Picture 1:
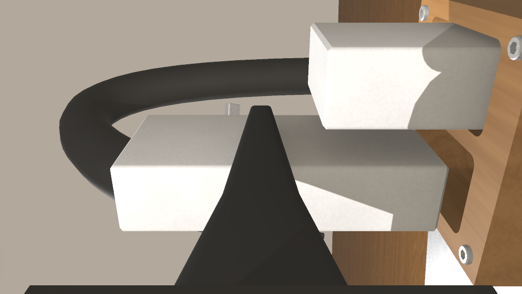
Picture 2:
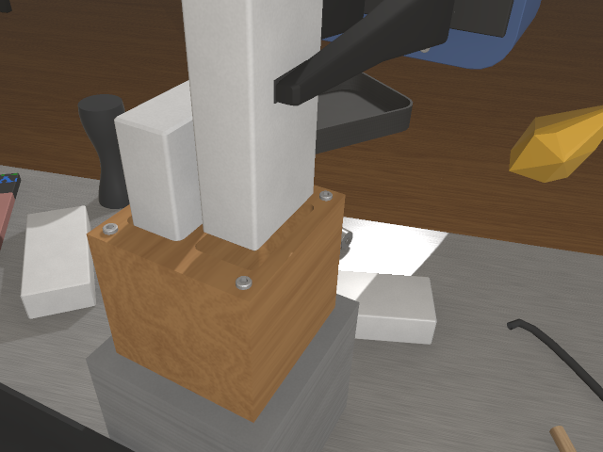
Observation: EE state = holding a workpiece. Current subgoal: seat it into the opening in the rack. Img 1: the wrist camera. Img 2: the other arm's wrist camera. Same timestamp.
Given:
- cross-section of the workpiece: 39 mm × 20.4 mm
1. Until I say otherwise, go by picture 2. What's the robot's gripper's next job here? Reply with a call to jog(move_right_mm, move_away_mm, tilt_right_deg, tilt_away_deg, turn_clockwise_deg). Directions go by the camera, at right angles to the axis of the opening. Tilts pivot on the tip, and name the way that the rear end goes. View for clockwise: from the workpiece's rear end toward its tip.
jog(-1.3, -0.1, 0, 0, 0)
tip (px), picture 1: (419, 167)
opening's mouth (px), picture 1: (435, 163)
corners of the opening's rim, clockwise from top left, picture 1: (418, 103), (476, 158), (457, 237), (408, 166)
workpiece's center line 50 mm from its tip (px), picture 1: (255, 167)
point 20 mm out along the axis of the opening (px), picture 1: (370, 163)
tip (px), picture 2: (261, 212)
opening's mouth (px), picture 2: (257, 225)
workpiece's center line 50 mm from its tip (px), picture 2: (258, 68)
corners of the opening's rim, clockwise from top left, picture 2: (191, 247), (260, 187), (316, 205), (254, 272)
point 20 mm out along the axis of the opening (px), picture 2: (256, 175)
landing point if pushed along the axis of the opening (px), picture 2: (261, 225)
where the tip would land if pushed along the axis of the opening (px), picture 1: (436, 167)
